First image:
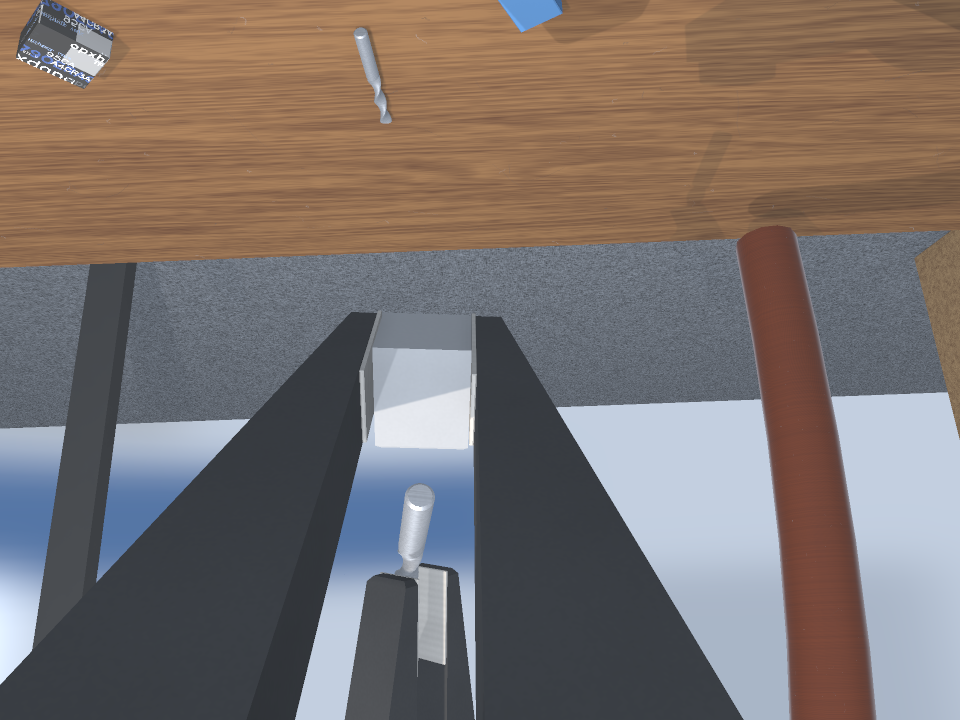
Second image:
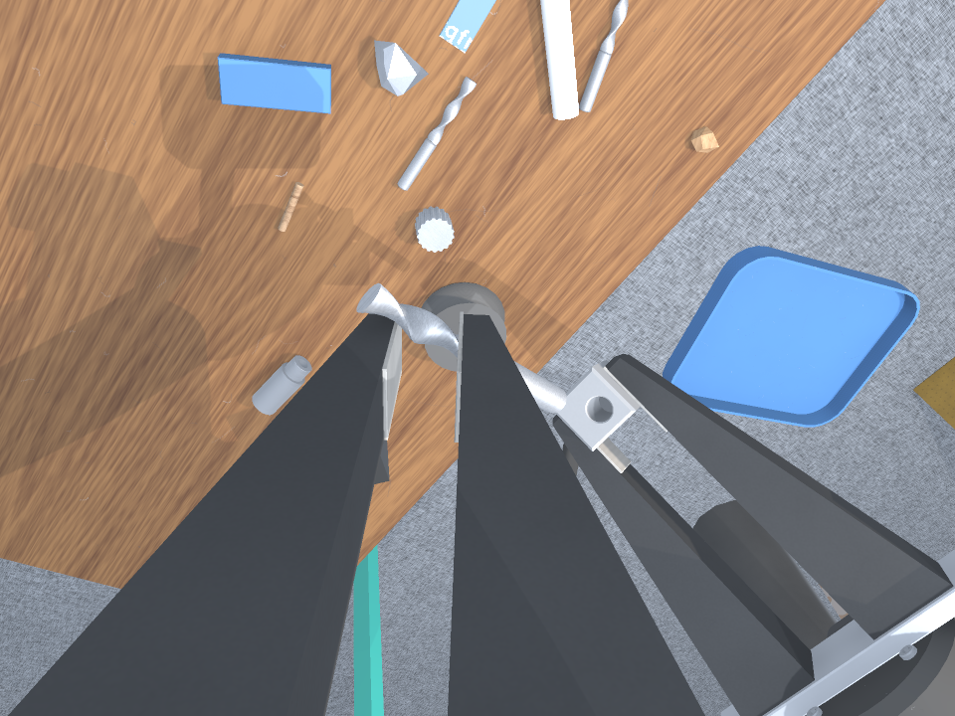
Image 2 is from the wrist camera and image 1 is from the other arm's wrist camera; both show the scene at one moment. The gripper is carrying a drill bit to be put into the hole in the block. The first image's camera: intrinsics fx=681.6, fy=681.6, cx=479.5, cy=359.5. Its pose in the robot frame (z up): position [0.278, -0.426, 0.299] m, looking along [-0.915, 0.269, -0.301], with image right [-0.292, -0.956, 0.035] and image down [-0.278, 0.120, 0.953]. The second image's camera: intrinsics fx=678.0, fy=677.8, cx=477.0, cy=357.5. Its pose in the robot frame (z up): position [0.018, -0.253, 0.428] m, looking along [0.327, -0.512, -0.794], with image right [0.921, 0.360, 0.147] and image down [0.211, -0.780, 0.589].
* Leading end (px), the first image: [420, 495]
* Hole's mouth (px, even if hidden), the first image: [415, 430]
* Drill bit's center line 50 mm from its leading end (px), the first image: [408, 563]
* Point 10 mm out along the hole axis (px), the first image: [415, 466]
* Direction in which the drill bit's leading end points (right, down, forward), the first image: [0.15, -0.59, -0.79]
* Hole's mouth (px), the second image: [599, 409]
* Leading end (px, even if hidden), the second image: [556, 400]
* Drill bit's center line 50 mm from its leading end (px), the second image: [454, 345]
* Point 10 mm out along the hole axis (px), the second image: [592, 414]
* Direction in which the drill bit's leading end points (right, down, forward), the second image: [0.58, 0.32, 0.75]
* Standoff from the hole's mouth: 26 mm
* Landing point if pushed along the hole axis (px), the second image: [576, 388]
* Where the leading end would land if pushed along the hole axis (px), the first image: [420, 410]
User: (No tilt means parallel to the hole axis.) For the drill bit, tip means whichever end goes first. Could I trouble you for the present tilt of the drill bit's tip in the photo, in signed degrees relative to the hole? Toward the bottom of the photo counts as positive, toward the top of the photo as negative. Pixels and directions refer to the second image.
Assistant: +23°
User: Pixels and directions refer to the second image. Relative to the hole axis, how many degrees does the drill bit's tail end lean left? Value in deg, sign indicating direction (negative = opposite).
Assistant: 16
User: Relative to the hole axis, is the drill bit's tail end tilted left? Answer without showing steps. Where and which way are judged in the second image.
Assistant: Yes
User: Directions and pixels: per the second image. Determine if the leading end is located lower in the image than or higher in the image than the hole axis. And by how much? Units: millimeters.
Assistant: Higher, 6 mm
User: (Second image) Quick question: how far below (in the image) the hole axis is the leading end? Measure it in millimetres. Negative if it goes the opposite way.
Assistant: -6
